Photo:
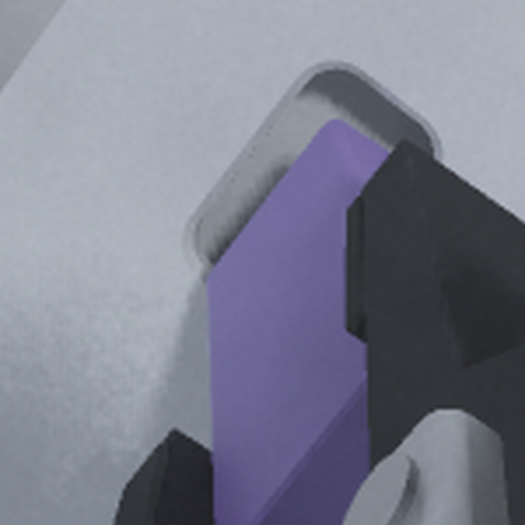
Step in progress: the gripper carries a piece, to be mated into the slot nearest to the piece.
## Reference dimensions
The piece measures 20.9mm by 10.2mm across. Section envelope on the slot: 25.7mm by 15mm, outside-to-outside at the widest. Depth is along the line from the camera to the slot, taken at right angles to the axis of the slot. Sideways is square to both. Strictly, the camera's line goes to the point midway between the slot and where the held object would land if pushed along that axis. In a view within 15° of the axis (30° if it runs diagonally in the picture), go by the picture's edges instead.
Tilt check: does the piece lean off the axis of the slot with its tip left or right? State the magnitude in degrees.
Left, 16°
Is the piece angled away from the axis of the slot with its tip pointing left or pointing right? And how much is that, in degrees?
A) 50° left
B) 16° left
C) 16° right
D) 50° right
B
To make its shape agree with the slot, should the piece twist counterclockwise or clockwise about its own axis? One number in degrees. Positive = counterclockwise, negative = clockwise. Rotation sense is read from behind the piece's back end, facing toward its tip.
0
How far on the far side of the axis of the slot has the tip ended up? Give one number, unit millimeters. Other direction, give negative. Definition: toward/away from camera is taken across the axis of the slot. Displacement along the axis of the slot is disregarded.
0.2
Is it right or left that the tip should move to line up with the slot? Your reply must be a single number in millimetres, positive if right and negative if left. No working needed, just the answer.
-1.1
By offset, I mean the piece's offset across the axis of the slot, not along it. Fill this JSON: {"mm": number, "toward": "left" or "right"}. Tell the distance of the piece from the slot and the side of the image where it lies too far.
{"mm": 1.1, "toward": "right"}
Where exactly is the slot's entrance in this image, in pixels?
[310, 201]
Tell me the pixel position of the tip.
[308, 226]
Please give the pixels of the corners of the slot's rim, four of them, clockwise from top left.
[327, 55], [449, 149], [293, 341], [176, 250]
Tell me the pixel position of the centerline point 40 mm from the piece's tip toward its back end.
[359, 469]
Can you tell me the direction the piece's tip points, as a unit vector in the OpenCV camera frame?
[-0.11, -0.26, 0.96]
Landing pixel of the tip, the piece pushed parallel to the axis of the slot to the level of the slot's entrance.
[319, 208]
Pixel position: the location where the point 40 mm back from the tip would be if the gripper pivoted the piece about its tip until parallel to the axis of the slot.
[209, 407]
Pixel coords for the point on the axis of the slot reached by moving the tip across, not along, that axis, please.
[299, 219]
